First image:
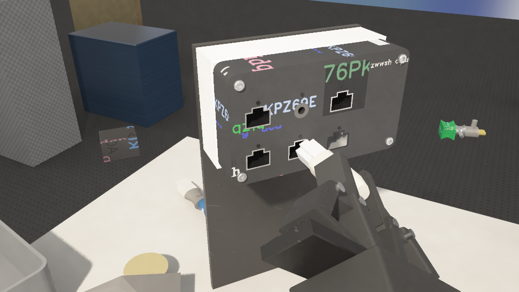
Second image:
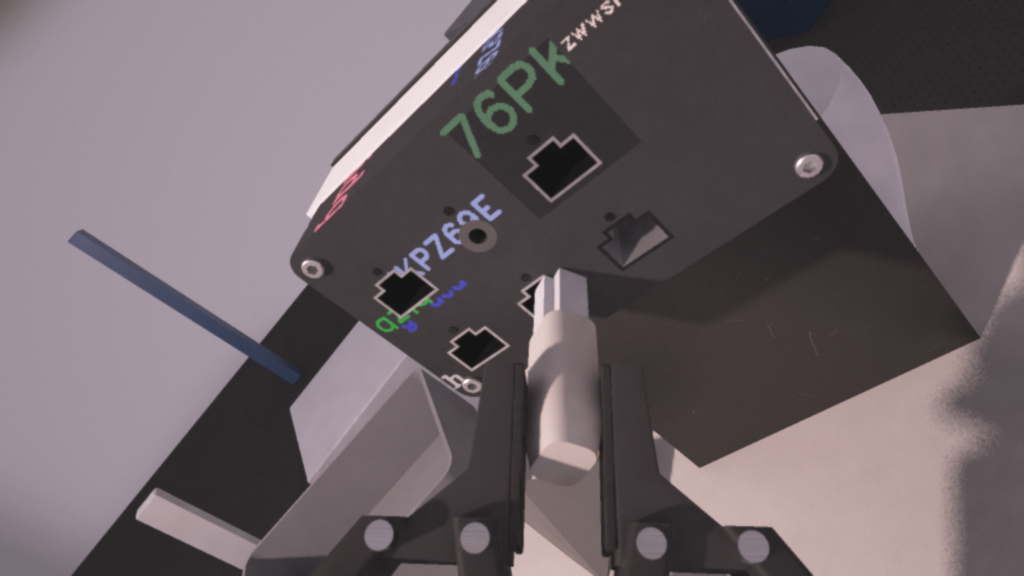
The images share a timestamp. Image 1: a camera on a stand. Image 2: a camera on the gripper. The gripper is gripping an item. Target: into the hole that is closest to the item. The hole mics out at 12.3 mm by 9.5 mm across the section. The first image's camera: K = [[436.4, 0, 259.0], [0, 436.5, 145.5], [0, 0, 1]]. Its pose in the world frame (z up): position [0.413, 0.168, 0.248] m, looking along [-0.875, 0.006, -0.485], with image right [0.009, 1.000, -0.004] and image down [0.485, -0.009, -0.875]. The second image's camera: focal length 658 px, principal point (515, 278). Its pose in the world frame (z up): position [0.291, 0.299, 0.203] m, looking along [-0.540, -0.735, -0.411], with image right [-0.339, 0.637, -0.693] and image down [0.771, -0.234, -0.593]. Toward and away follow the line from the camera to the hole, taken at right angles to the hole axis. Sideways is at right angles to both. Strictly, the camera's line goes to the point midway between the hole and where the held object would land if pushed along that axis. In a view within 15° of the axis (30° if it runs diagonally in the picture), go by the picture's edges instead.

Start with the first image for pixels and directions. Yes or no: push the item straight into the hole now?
No. Turn the item 23.4 deg clockwise, as seen from its back end. Shift the item 3.1 mm down in the image and 2.2 mm toward the camera. Then slide it straight in.
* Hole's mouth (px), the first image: (299, 150)
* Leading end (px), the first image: (305, 148)
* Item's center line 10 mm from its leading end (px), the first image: (315, 157)
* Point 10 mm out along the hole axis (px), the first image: (308, 159)
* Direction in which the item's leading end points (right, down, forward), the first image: [-0.42, -0.44, 0.80]
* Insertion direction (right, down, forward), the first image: [-0.41, -0.44, 0.80]
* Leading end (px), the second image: (561, 290)
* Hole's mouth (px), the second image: (550, 299)
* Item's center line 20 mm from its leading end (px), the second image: (562, 351)
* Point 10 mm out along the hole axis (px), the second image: (550, 328)
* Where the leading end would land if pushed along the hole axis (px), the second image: (561, 290)
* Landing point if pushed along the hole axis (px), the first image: (305, 148)
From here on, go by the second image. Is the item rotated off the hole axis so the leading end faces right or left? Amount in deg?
0.3 deg left
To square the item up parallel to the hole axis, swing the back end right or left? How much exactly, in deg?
0.3 deg left
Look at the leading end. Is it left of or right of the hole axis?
Right
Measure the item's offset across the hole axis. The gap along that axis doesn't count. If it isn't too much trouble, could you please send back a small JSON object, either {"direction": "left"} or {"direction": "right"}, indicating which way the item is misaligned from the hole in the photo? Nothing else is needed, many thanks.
{"direction": "right"}
